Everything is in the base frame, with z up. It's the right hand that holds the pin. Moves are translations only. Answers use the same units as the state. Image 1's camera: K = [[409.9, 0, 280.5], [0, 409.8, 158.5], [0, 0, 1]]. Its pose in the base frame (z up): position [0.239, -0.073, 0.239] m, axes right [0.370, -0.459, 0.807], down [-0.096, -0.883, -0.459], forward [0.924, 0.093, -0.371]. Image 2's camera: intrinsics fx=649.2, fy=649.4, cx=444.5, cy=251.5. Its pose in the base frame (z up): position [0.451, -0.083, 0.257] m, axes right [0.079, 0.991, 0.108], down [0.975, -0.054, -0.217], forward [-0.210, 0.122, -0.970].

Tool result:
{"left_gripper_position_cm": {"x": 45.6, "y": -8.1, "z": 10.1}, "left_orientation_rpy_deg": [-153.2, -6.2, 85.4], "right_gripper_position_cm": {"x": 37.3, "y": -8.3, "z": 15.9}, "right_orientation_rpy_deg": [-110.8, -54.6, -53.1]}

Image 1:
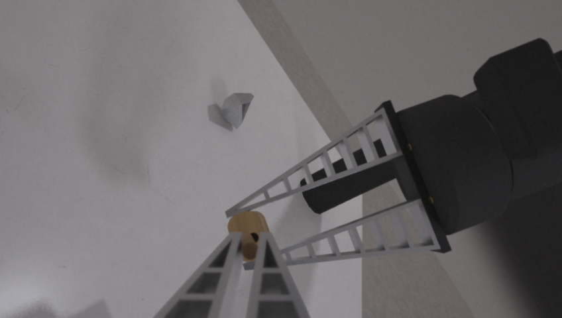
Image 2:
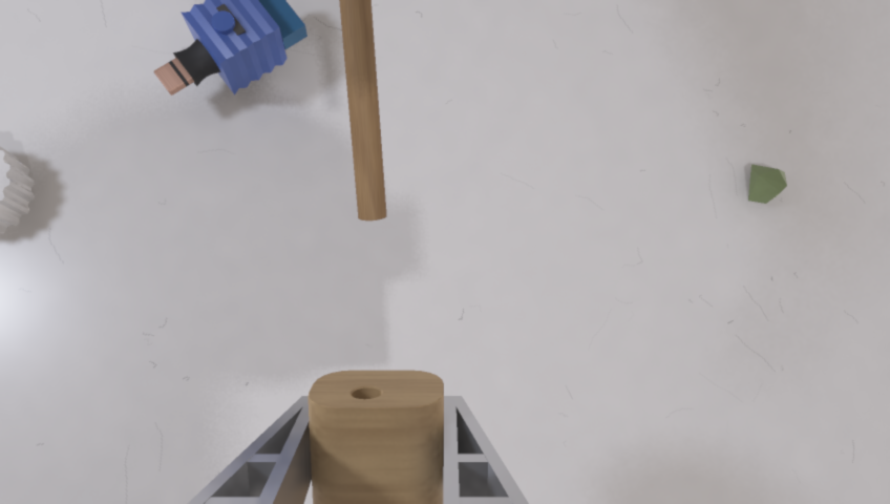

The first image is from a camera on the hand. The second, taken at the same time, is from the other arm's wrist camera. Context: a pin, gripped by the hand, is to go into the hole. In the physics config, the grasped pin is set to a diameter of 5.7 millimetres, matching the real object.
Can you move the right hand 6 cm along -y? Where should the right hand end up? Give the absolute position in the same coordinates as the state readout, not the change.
{"x": 37.3, "y": -14.3, "z": 15.9}

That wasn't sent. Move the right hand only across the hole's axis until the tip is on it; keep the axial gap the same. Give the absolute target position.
{"x": 37.3, "y": -8.5, "z": 15.8}

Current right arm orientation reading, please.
[-110.8, -54.6, -53.1]
